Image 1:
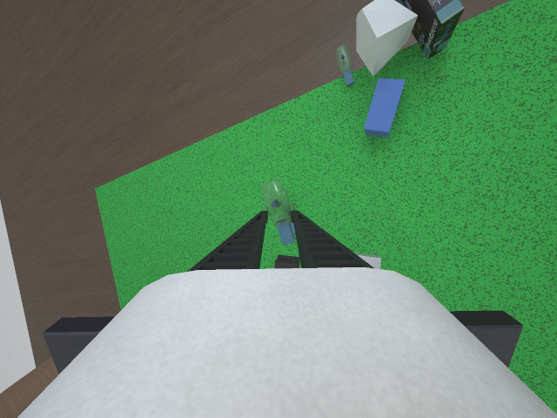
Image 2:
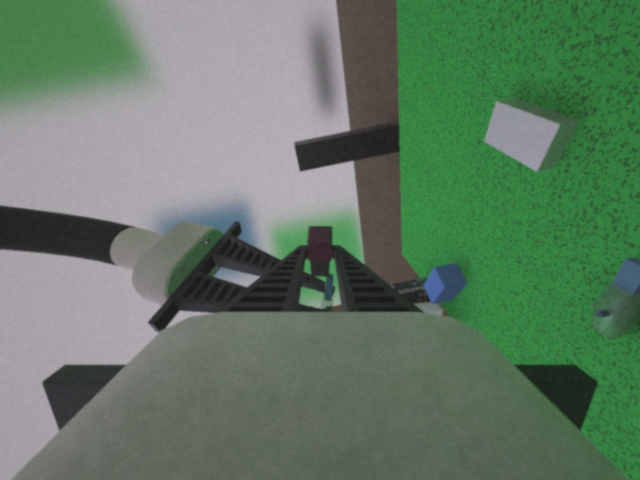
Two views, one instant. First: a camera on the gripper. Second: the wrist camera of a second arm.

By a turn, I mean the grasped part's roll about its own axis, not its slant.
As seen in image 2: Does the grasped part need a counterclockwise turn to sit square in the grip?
No
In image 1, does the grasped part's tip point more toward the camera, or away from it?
Away
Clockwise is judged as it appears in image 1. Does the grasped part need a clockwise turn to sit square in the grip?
No
